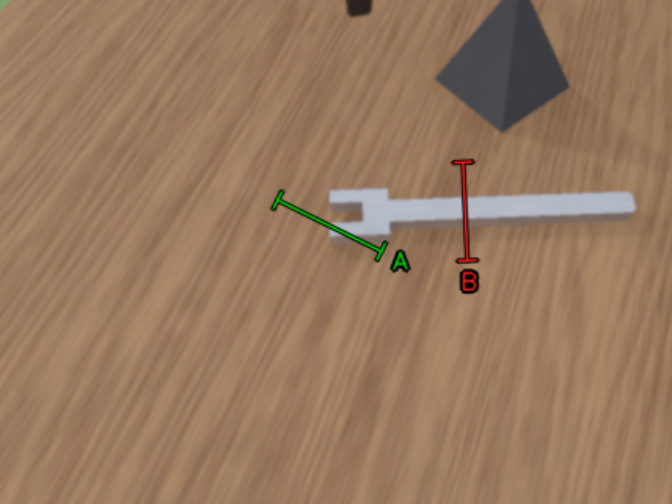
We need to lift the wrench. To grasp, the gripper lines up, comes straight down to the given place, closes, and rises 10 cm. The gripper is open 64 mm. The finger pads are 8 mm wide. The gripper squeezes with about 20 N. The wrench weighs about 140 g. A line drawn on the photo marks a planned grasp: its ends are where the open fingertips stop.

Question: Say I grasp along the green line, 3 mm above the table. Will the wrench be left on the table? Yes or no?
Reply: Yes
